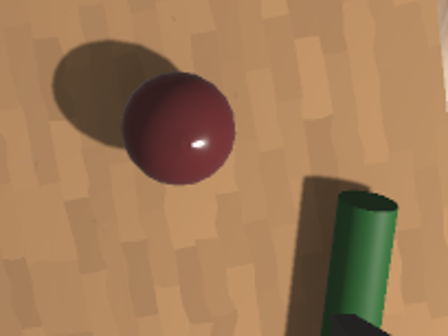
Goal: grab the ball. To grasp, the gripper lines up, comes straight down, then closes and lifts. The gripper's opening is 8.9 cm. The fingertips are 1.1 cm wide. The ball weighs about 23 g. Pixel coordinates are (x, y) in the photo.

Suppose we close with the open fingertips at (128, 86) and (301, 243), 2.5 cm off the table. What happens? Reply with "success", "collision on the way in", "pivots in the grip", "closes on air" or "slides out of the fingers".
success
